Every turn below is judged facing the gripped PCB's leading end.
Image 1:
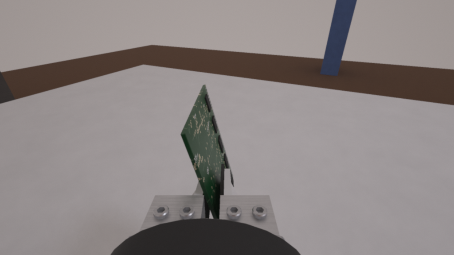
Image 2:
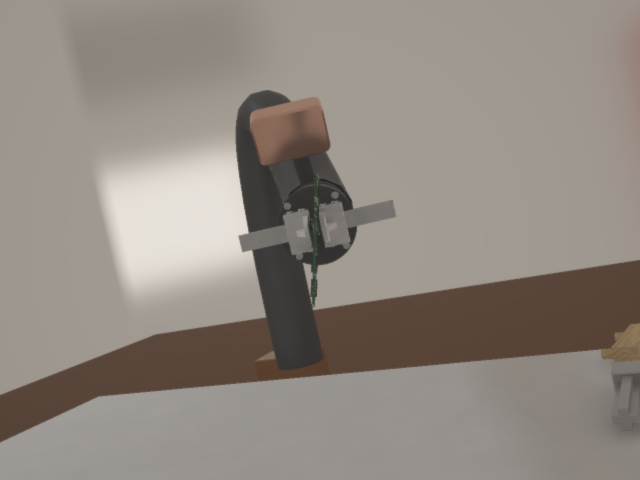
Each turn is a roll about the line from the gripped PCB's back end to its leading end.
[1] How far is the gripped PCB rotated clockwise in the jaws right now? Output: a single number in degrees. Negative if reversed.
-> 15
